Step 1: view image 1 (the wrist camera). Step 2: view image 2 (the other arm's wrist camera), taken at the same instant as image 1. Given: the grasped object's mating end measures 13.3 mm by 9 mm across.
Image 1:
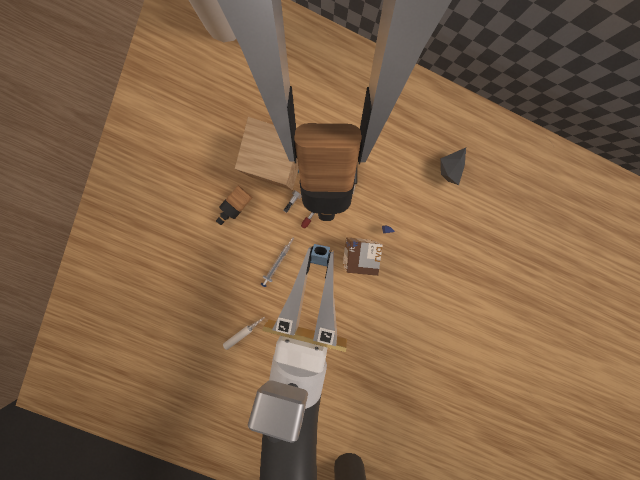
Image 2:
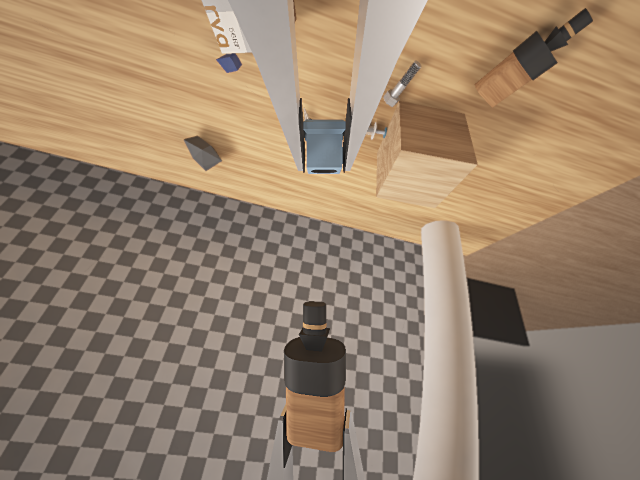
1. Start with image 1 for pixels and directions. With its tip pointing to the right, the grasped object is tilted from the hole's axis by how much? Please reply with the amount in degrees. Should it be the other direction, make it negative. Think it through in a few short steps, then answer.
Tip at [326, 216]
50 mm back along its center line: [327, 173]
If it were straight, that would be at [327, 172]
The difference has a component of 0.8 px to the left
At about 1.65 px/mm, that's 0.8 / 1.65 = 0.5 mm
Its back end leans asin(0.5 / 50) = 1° that way, so its tip points to the right
Answer: 1
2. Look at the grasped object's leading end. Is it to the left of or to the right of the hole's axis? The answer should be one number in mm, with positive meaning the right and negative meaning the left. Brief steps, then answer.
Tip at [326, 216], hole at [320, 250]
Gap along the axis ≈ 72.7 mm
Pushed straight in, it lands at [325, 252]
Its miss has a component of 4.7 px to the right
Scale that way ≈ 0.92 px/mm
Offset = 4.7 / 0.92 = 5.1 mm
Answer: 5.1
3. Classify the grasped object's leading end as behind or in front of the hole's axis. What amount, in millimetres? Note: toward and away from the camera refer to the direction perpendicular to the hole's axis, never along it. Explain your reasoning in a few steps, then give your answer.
Image 1: tip at [326, 216], hole at [320, 250]
Image 2: tip at [314, 303], hole at [324, 171]
Let g be the gap along the axis, d the offset away from image 1's camera, and s the offset to the right in image 1
s ≈ 5.1 mm
In image 1 it looks 27.6 mm out along the axis: 0.4 g + 0.92 d - 0.02 s = 27.6
In image 2 it looks 70.9 mm out along the axis: 0.98 g + 0.21 d + 0.04 s = 70.9
Solving: g = 72.4 mm, d = -1.4 mm
Answer: 1.4 mm in front
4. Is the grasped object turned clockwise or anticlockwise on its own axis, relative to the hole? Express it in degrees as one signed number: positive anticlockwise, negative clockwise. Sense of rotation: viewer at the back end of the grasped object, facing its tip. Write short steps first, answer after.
Across its tip, its midline runs from [318, 216] to [334, 216]
Matched to the hole, that would run from [318, 214] to [334, 217]
So it's rolled about 10° anticlockwise
Answer: 10
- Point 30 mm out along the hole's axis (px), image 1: [320, 238]
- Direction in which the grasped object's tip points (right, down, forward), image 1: [0.02, 0.43, 0.90]
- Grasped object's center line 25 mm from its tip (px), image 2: [314, 347]
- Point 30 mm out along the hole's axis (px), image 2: [324, 227]
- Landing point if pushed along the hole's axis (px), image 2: [314, 171]
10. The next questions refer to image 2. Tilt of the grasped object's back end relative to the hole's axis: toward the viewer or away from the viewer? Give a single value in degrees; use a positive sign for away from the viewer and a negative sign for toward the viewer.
-1
